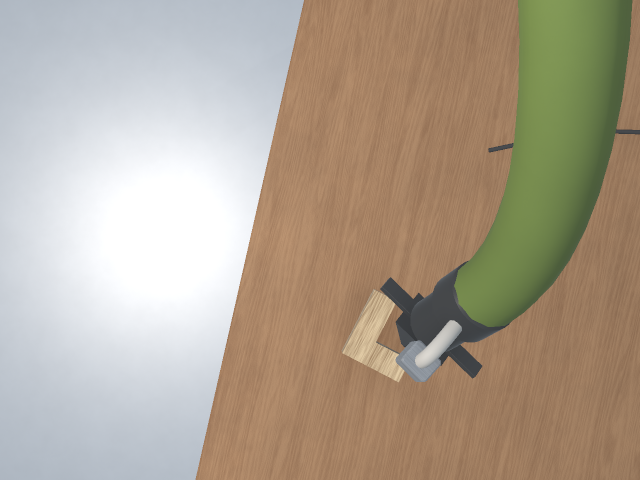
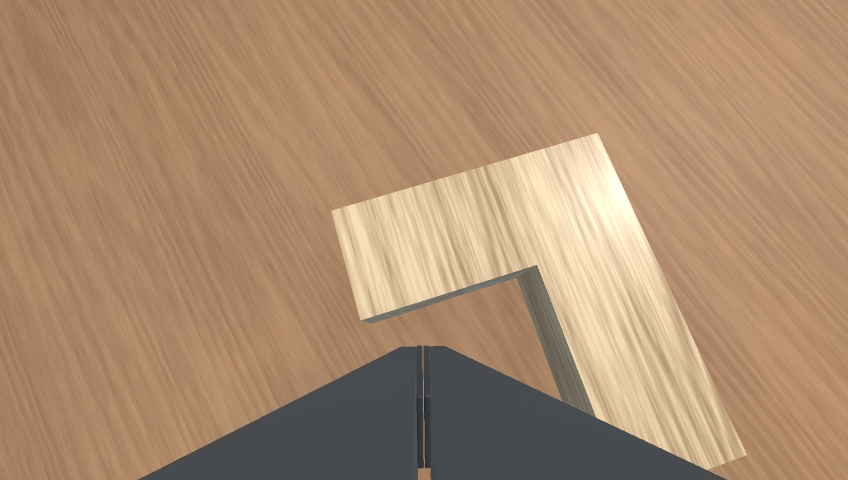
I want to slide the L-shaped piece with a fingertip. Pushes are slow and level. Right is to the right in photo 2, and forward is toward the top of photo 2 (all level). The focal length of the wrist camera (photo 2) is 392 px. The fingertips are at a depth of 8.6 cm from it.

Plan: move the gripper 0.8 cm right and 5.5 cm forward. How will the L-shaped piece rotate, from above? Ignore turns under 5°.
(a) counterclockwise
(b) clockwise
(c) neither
b
